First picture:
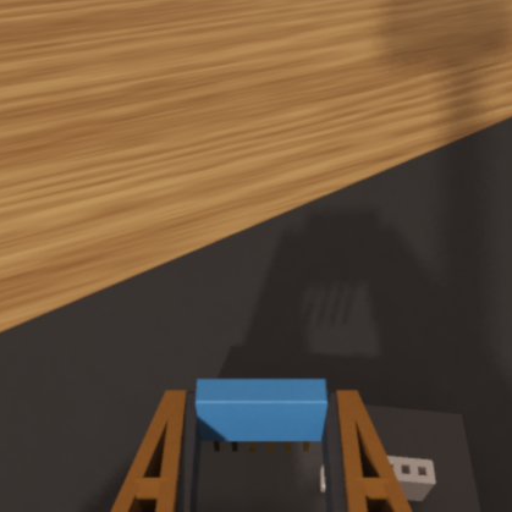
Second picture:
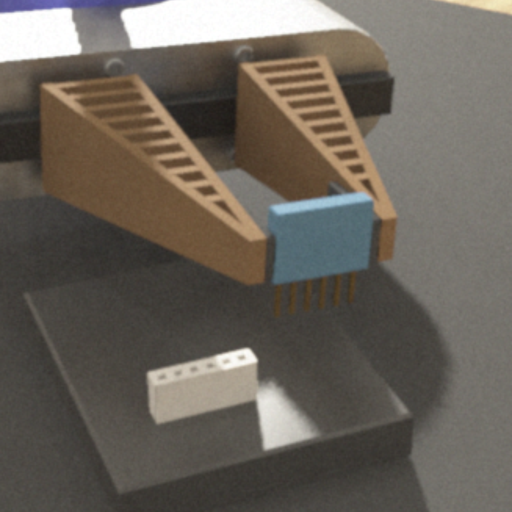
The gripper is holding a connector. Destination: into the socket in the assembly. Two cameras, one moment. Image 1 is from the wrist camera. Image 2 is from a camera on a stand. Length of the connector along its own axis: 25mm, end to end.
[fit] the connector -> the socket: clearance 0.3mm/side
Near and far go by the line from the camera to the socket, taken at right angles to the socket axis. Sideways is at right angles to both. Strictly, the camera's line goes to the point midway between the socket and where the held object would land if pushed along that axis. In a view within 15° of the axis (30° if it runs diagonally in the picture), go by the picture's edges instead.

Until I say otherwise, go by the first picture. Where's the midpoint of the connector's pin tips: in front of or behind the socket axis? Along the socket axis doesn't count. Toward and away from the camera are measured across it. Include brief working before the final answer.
The first picture: bottom at (261, 448), socket at (381, 466)
The second picture: bottom at (313, 309), socket at (202, 366)
Let g be the gap along the axis, d the offset away from the first picture's camera, and s the offset to the right in the first picture
s ≈ -23.5 mm
In the first picture it looks -10.2 mm out along the axis: 0.45 g + 0.88 d + 0.17 s = -10.2
In the second picture it looks 11.1 mm out along the axis: 0.82 g - 0.58 d + 0.03 s = 11.1
Solving: g = 6.9 mm, d = -10.6 mm
So: in front
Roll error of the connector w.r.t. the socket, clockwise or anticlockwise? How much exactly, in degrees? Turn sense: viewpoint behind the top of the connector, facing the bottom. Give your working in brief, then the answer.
Across its bottom, its midline runs from (214, 448) to (308, 448)
Matched to the socket, that would run from (215, 446) to (308, 451)
So it's rolled about 3° anticlockwise
So: 3 degrees anticlockwise
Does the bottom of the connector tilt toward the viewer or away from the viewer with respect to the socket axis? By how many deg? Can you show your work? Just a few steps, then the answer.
Bottom at (261, 448)
20 mm back along its center line: (261, 402)
If it were straight, that would be at (271, 400)
The difference has a component of 6.5 px toward the viewer
At about 5.27 px/mm, that's 6.5 / 5.27 = 1.2 mm
Its top leans asin(1.2 / 20) = 3° that way, so its bottom points away from the viewer
So: 3 degrees away
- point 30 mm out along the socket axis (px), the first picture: (420, 397)
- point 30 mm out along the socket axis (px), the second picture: (197, 242)
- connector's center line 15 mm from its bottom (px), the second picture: (318, 246)
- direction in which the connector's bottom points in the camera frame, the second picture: [-0.06, 0.88, 0.48]
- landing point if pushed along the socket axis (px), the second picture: (313, 335)
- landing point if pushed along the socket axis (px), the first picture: (258, 463)
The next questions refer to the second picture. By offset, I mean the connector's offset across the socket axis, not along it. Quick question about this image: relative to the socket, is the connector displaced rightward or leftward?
It's displaced rightward.
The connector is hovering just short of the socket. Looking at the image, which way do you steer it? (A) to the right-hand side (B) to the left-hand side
B
